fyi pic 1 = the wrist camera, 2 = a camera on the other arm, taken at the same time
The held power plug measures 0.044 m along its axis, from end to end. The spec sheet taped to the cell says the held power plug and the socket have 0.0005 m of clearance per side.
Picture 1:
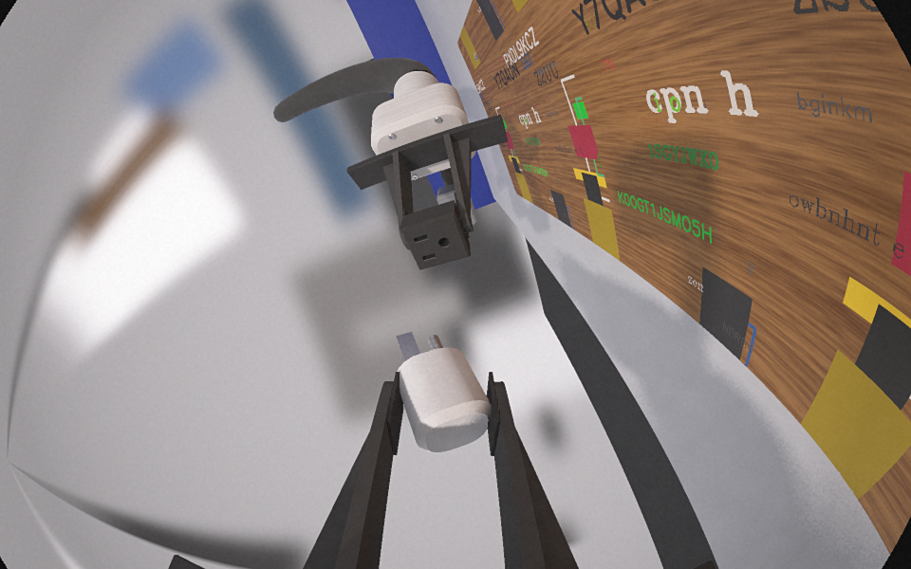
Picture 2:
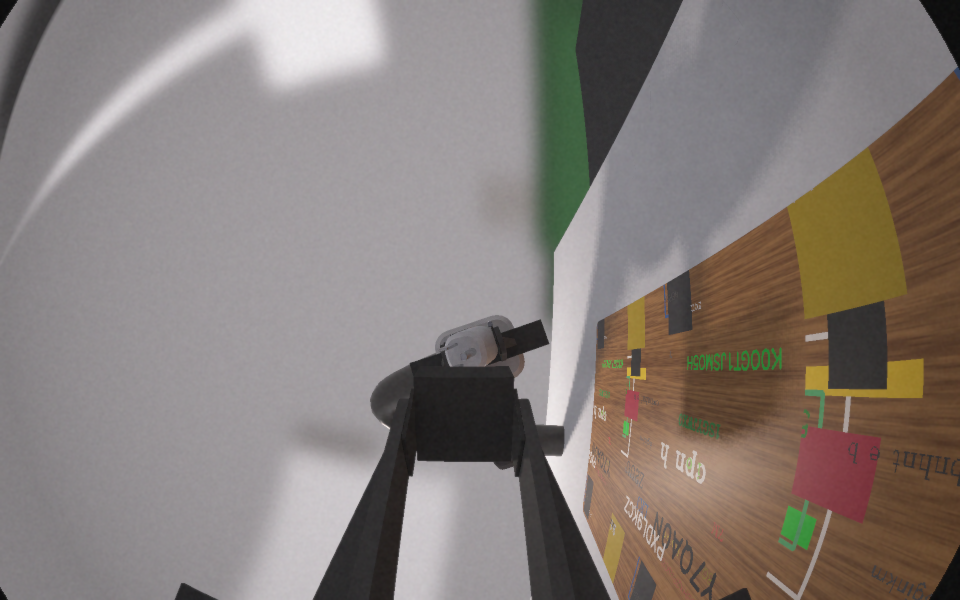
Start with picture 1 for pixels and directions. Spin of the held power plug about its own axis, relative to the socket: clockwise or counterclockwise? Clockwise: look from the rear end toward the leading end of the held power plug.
clockwise
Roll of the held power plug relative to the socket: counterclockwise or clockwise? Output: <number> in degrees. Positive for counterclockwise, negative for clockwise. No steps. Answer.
-16
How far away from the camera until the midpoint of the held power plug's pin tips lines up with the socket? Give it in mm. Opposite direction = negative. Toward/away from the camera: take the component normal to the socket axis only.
-4.4
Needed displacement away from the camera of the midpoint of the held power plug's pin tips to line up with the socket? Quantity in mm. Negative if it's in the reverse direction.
-4.4
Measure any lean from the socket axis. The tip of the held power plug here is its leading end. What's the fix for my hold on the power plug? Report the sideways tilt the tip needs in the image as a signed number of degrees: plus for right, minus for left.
19°
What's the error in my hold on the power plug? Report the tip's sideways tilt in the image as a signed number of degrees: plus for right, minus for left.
-19°
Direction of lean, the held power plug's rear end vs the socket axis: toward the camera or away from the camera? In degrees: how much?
toward, 8 deg
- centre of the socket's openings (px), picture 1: (433, 245)
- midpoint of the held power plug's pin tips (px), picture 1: (418, 342)
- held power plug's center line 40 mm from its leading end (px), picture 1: (453, 424)
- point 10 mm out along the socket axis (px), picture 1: (433, 255)
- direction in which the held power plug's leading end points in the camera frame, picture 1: [-0.33, -0.54, 0.77]
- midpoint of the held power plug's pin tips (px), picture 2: (453, 359)
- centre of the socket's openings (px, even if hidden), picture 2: (460, 403)
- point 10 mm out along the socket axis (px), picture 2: (460, 394)
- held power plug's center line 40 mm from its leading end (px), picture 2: (477, 346)
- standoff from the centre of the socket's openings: 64.8 mm
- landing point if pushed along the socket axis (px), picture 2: (446, 396)
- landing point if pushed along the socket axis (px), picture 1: (426, 251)
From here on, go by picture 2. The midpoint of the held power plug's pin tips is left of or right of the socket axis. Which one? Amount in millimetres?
left, 5.3 mm
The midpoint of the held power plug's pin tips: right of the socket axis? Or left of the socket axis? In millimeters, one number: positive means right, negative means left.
-5.3
